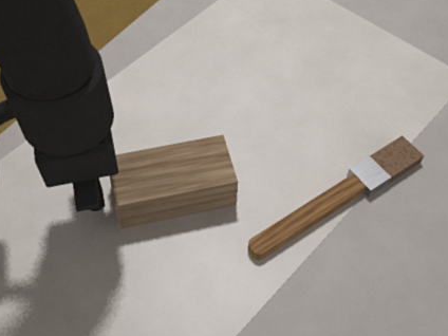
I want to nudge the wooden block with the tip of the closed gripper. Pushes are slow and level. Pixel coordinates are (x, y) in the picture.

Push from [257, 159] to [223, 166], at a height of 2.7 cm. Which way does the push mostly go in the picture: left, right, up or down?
left

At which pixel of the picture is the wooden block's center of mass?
[172, 181]

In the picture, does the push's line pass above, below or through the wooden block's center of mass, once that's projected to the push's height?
Through it

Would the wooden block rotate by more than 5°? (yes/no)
no
